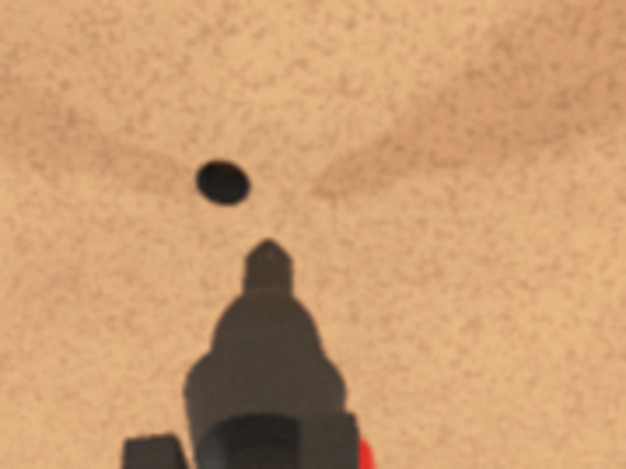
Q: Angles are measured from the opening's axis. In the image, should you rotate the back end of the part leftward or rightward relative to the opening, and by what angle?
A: Leftward, 7°
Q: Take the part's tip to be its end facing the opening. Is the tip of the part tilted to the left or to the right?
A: The tip is tilted to the left.
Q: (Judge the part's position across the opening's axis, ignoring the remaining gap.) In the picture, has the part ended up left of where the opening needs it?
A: No
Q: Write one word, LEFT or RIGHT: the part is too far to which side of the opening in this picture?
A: RIGHT
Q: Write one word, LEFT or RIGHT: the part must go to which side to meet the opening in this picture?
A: LEFT
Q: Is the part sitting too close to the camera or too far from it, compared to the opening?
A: Too far
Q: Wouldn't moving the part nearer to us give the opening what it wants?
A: Yes
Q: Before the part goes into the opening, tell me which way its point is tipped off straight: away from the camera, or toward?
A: Away
